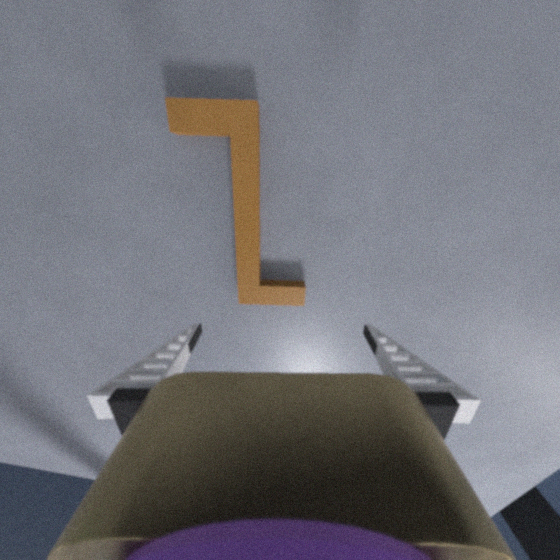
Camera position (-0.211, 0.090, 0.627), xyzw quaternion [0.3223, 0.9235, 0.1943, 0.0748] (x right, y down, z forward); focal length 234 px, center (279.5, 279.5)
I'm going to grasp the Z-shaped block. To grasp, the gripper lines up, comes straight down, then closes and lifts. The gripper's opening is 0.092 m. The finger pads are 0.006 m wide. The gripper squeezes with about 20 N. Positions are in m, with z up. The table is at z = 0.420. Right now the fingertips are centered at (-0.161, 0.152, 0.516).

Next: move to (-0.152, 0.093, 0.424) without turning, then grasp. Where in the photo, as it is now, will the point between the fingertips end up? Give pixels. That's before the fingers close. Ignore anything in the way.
(232, 224)

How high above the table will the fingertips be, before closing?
0.004 m

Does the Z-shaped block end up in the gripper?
Yes.

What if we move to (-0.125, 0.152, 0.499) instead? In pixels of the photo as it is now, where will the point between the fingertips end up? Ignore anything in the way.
(241, 340)

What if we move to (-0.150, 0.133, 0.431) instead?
(260, 262)

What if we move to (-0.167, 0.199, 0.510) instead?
(334, 365)

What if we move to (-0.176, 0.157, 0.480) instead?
(303, 290)
